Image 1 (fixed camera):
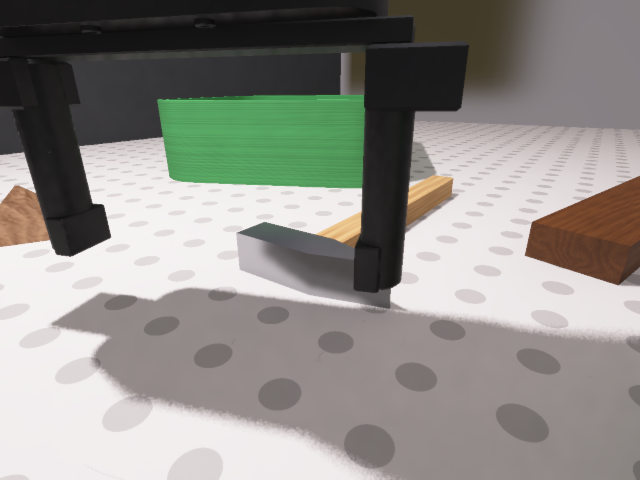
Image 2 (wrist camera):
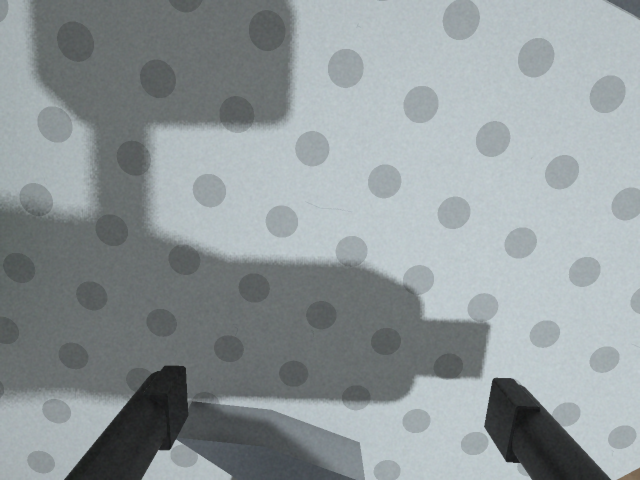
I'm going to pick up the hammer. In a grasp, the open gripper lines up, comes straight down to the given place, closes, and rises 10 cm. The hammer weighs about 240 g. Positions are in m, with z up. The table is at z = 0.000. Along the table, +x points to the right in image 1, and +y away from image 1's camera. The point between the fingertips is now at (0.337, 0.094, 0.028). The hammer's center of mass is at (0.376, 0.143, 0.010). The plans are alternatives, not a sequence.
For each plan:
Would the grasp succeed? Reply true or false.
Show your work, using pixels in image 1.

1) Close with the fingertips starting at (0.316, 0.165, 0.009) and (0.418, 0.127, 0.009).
Open fingertips: (212, 237) and (406, 264)
Their height above the table: 0.009 m
Way in: clear.
The fingers overlap it by 0.011 m from their tips.
Width at the pads: 0.052 m
Once gripped, the pads press on it about 15° from head-on.
Weight: about 240 g
Center of mass: (317, 251), 0.010 m horizontally from the middle of where it's gripped
The pads can hold that.
Answer: true

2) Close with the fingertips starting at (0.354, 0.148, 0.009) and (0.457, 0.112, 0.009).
Open fingertips: (276, 248) and (503, 279)
Their height above the table: 0.009 m
Way in: a finger hits the hammer at (253, 234).
Answer: false

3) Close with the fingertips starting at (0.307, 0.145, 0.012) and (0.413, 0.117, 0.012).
Open fingertips: (184, 248) and (400, 270)
Their height above the table: 0.012 m
Way in: clear.
The fingers overlap it by 0.009 m from their tips.
Width at the pads: 0.065 m
Once gripped, the pads press on it about 15° from head-on.
Weight: about 240 g
Center of mass: (317, 251), 0.016 m horizontally from the middle of where it's gripped
The pads can hold that.
Answer: true

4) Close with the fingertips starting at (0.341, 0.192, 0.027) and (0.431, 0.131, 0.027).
Open fingertips: (261, 194) and (436, 227)
Their height above the table: 0.027 m
Way in: clear.
Between the pads: nothing. They close 0.011 m short of it.
Answer: false

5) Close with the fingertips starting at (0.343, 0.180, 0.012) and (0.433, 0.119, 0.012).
Open fingertips: (263, 223) and (444, 266)
Their height above the table: 0.012 m
Way in: clear.
The fingers overlap it by 0.003 m from their tips.
Width at the pads: 0.019 m
Once gripped, the pads press on it head-on.
Weight: about 240 g
Center of mass: (317, 251), 0.012 m horizontally from the middle of where it's gripped
The pads can hold that.
Answer: true

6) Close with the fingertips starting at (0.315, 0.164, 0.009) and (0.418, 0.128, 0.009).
Open fingertips: (210, 238) and (406, 264)
Their height above the table: 0.009 m
Way in: clear.
The fingers overlap it by 0.011 m from their tips.
Width at the pads: 0.052 m
Once gripped, the pads press on it about 15° from head-on.
Weight: about 240 g
Center of mass: (317, 251), 0.010 m horizontally from the middle of where it's gripped
The pads can hold that.
Answer: true
